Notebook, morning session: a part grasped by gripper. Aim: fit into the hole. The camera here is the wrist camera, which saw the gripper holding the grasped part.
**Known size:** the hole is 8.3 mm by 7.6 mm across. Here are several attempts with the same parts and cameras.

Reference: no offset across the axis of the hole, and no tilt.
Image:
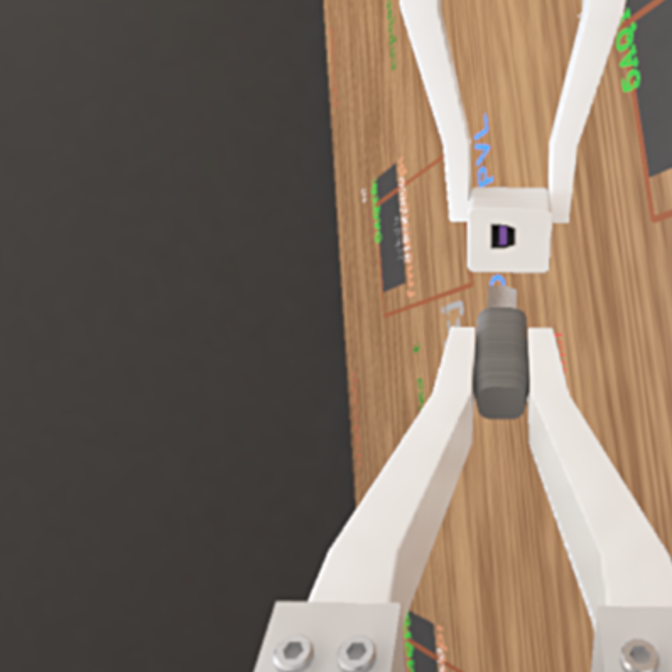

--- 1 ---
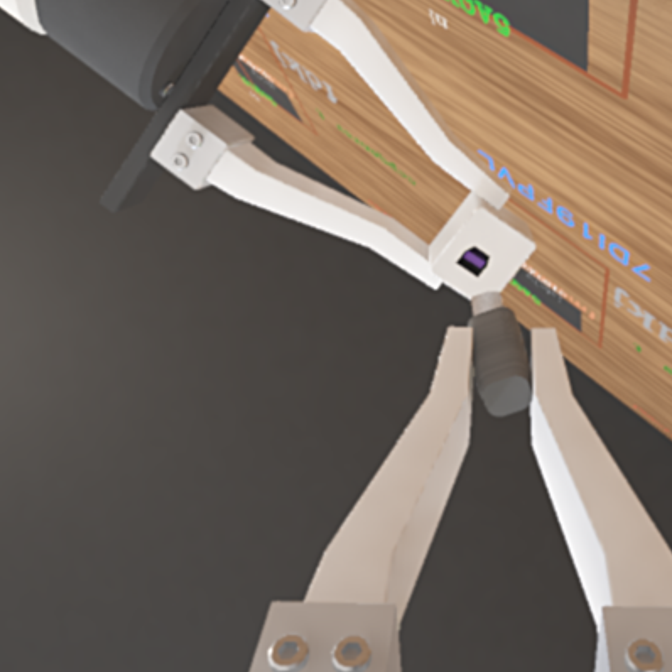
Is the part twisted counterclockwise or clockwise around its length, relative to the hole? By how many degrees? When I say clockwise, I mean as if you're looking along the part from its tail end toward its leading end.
clockwise, 34.0 degrees

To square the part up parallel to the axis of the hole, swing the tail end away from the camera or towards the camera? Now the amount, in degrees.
0.0 degrees
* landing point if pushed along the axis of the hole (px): (481, 265)

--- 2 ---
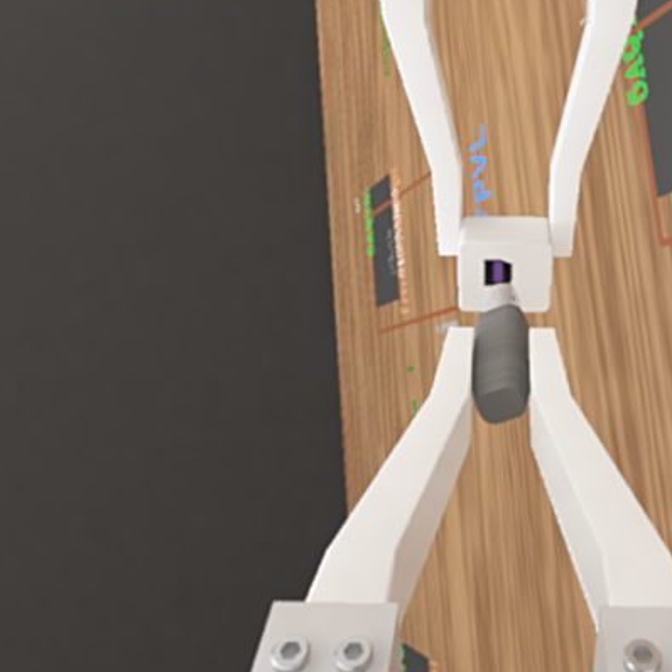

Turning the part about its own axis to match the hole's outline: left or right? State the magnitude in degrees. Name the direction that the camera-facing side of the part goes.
right, 23.9 degrees

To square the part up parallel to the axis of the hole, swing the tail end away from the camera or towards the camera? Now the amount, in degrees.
towards, 2.0 degrees
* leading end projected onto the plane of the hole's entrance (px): (503, 275)

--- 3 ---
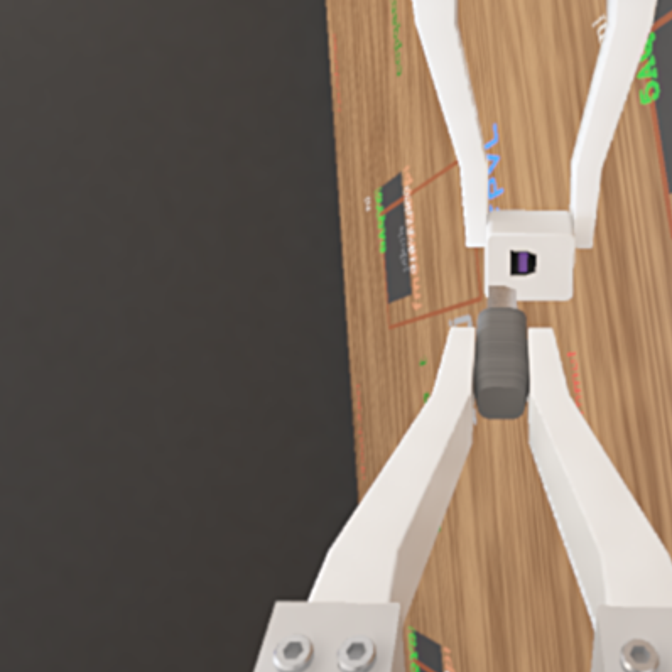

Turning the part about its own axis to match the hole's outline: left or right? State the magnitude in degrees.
0.0 degrees

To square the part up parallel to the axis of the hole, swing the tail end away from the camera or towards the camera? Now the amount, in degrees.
0.0 degrees
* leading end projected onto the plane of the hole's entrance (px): (502, 258)

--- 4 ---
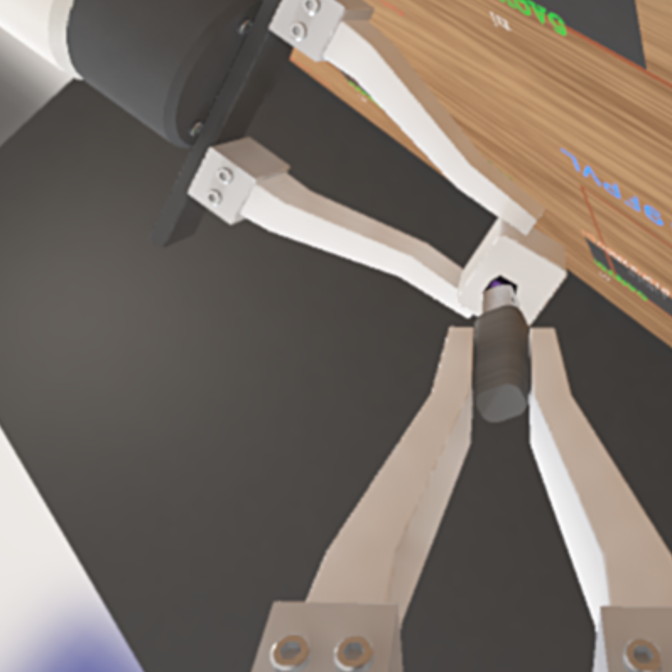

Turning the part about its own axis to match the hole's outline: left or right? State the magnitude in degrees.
left, 34.4 degrees

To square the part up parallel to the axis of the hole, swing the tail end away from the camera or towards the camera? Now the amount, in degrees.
towards, 3.0 degrees
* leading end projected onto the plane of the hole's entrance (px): (504, 279)

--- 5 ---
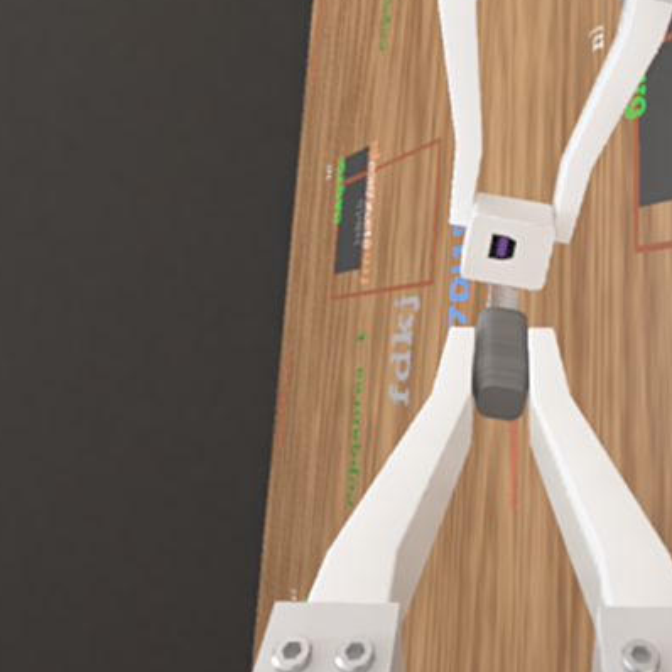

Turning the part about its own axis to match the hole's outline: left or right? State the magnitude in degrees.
0.0 degrees

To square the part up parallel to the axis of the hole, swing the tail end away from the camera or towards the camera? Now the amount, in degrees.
0.0 degrees
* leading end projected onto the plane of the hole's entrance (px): (502, 247)

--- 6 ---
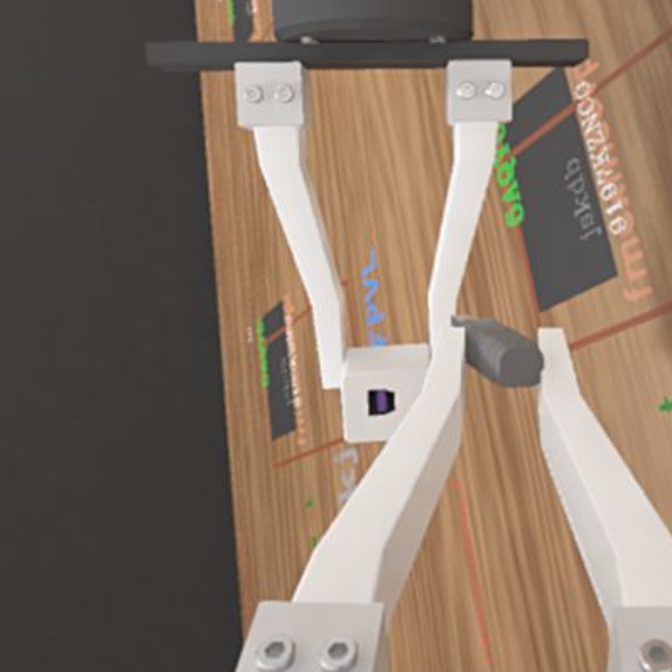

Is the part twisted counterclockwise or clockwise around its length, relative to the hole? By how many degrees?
clockwise, 4.2 degrees

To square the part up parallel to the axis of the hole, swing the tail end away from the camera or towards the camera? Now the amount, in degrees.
away, 12.9 degrees
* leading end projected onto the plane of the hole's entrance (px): (461, 314)
